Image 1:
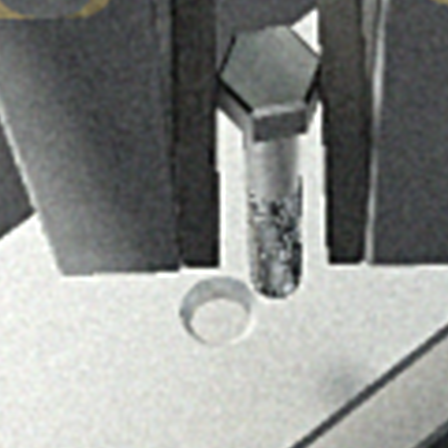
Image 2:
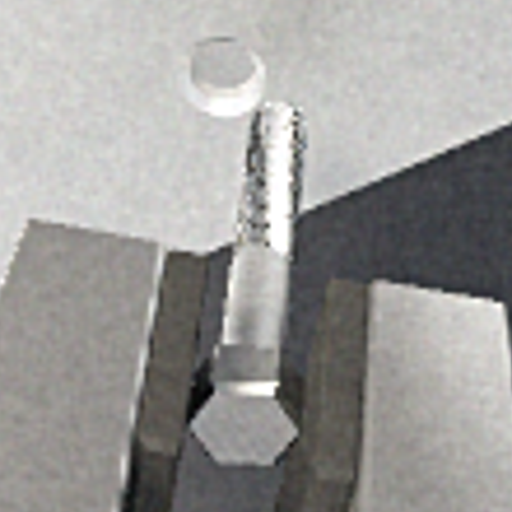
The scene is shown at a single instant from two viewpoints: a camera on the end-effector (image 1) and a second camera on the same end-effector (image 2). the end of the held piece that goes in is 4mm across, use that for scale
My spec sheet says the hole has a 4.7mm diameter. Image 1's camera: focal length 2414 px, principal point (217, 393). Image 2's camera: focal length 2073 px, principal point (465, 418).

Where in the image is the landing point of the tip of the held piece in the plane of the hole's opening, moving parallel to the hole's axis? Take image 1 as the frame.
(277, 308)
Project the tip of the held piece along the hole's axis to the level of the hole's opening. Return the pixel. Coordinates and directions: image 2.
(284, 88)
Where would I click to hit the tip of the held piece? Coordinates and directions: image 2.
(279, 125)
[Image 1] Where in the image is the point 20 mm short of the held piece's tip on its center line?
(272, 148)
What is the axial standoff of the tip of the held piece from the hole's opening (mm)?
5.1
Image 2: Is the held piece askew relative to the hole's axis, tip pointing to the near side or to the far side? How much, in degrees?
3° to the near side
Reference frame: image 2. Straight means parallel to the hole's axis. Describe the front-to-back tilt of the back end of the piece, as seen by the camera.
Leaning away from the camera
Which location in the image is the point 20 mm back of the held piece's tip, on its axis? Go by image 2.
(257, 311)
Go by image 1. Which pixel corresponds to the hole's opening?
(219, 311)
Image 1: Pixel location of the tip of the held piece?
(275, 276)
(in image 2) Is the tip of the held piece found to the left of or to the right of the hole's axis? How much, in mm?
4.4 mm right
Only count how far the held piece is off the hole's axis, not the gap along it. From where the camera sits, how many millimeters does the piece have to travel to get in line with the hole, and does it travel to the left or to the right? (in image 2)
4.4 mm, to the left
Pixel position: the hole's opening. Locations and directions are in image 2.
(221, 76)
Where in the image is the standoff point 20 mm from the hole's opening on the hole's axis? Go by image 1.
(207, 176)
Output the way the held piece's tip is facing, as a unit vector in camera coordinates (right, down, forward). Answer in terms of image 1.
[0.03, 0.39, 0.92]
